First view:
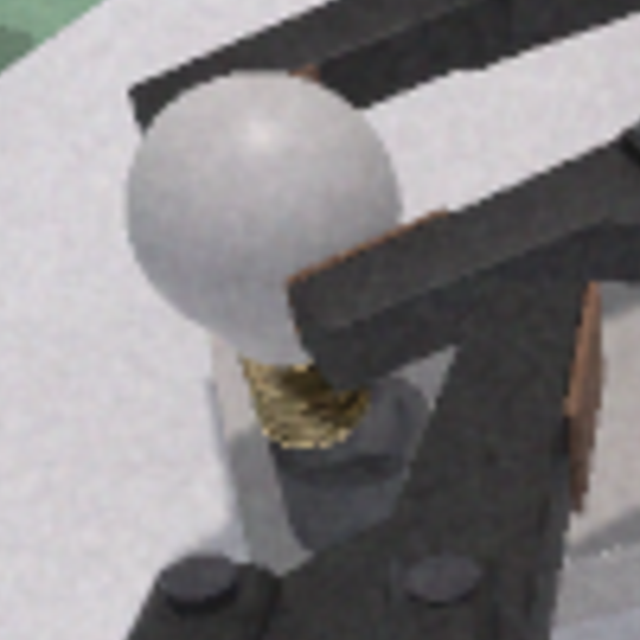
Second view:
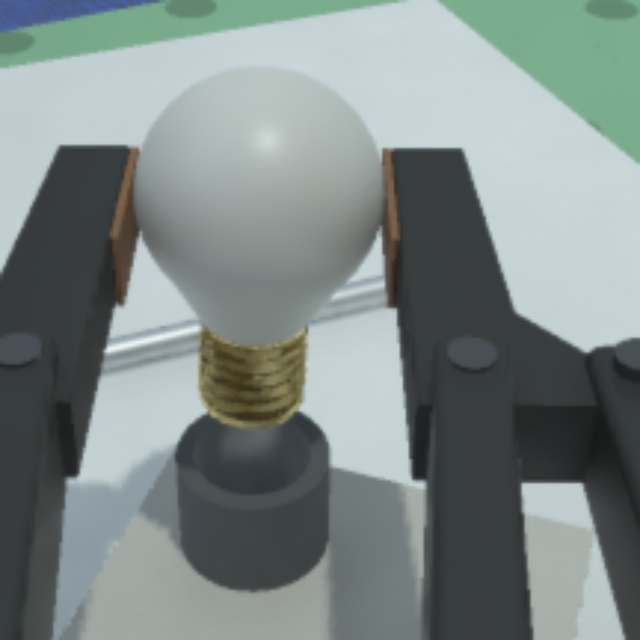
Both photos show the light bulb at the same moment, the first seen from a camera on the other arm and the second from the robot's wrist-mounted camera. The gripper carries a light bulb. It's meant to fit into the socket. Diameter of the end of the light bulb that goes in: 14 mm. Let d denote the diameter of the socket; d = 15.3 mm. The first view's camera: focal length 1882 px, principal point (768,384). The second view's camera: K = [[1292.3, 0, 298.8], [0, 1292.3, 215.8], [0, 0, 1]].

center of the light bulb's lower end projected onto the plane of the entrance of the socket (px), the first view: (323,442)

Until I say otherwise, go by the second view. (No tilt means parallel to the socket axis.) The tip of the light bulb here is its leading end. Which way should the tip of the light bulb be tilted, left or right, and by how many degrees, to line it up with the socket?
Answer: Right, 3 degrees
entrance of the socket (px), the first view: (350,427)
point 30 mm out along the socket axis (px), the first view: (312,252)
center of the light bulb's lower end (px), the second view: (251,395)
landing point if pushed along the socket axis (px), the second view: (251,432)
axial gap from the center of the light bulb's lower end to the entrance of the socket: 6.4 mm
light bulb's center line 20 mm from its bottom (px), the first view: (284,285)

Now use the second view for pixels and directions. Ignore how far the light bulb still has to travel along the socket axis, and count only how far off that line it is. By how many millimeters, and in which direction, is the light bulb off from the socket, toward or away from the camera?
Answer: 3.9 mm away from the camera

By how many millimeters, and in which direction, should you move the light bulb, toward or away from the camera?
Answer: 3.9 mm toward the camera
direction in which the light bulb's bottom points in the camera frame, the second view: [-0.05, 0.83, 0.55]
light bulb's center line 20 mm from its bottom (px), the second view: (256,270)
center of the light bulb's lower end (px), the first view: (315,408)
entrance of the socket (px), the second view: (252,452)
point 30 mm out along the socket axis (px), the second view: (249,264)
